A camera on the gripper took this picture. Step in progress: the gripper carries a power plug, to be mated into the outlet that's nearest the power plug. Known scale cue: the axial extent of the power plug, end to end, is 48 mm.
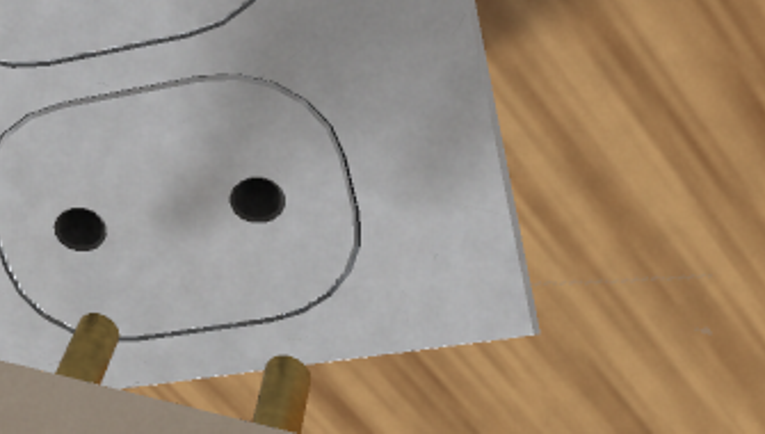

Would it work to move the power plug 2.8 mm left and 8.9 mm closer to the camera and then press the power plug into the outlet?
Not yet. Tilt the power plug's tail end 13° right, pivoting on its tip. Twist it 15° counterclockwise, as seen from its tail end. Then make that move, and push it straight in.

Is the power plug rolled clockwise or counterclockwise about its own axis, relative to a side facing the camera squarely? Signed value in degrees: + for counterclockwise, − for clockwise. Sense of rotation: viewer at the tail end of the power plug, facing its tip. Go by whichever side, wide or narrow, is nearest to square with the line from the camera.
14

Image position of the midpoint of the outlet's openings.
(167, 215)

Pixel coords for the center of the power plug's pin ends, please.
(191, 348)

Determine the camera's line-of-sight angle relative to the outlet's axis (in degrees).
36

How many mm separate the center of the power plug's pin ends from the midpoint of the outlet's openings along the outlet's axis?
9.3 mm

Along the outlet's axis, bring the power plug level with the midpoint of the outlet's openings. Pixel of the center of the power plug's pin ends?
(192, 286)

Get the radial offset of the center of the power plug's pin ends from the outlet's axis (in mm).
9.3
